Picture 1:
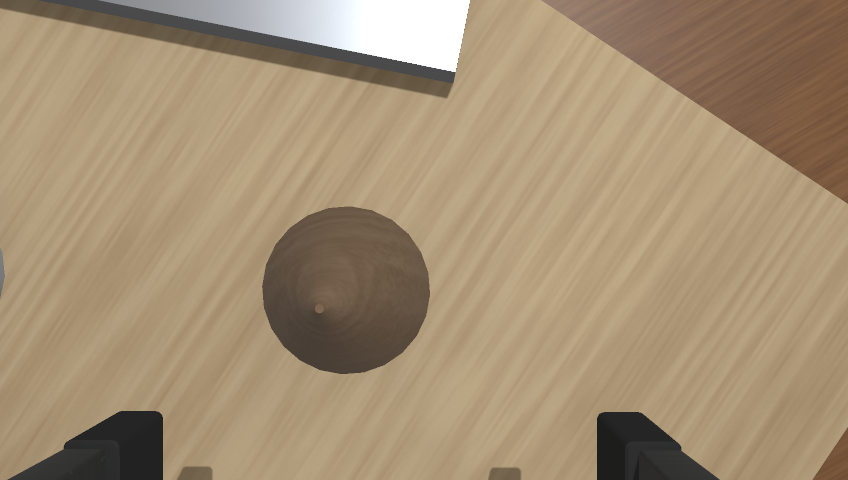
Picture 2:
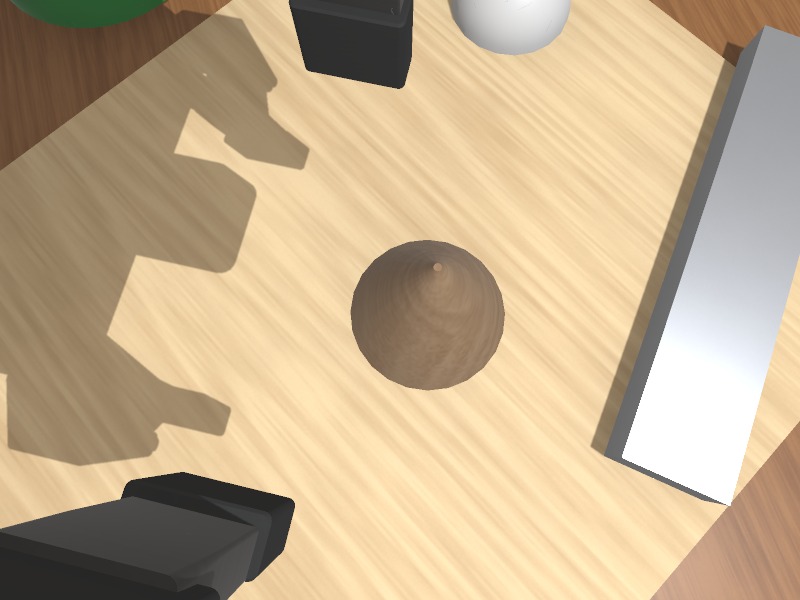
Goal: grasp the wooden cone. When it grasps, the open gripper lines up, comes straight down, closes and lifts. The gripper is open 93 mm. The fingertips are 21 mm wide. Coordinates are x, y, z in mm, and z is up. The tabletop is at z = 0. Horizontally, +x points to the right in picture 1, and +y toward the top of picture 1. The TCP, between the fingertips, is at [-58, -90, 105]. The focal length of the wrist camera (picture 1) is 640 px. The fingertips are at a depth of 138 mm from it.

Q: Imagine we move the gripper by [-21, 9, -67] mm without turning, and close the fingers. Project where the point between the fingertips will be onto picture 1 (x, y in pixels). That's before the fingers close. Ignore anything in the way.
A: [330, 362]

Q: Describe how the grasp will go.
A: It slips out as the fingers close.

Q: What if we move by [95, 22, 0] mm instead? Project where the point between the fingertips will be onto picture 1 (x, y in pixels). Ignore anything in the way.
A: [824, 365]

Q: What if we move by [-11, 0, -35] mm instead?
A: [346, 420]

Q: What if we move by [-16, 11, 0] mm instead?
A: [305, 418]
